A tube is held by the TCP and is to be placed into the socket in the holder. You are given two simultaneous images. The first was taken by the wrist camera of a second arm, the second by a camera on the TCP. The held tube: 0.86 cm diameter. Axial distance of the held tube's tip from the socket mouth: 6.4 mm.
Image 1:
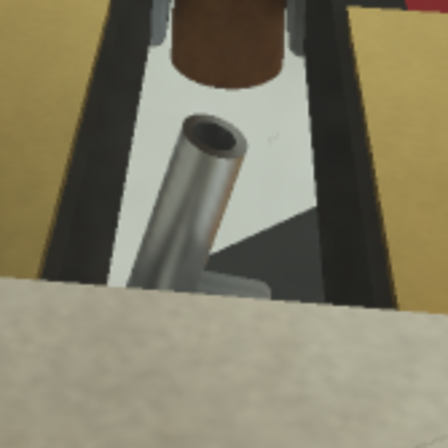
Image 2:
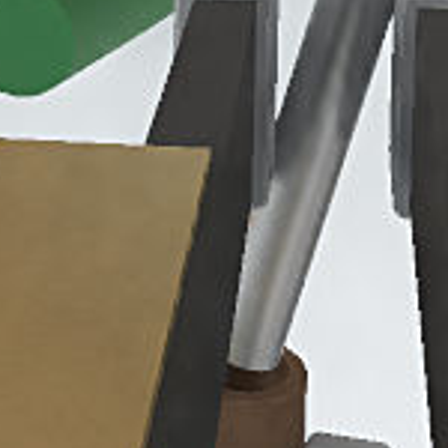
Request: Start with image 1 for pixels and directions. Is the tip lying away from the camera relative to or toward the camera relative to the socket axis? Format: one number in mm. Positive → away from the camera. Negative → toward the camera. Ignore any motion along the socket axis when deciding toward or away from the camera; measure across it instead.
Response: -7

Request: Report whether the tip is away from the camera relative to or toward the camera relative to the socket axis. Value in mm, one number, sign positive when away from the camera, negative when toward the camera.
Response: -7

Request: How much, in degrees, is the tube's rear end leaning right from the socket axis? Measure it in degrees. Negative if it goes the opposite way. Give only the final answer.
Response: -15

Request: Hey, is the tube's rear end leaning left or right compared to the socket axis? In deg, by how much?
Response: Left, 15°
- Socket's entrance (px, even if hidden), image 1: (226, 62)
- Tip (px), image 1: (214, 136)
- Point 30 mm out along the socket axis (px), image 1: (218, 274)
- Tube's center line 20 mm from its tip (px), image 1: (167, 268)
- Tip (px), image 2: (244, 347)
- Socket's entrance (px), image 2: (246, 367)
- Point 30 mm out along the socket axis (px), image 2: (252, 125)
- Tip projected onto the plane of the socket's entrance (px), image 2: (242, 400)
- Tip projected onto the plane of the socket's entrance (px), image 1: (216, 87)
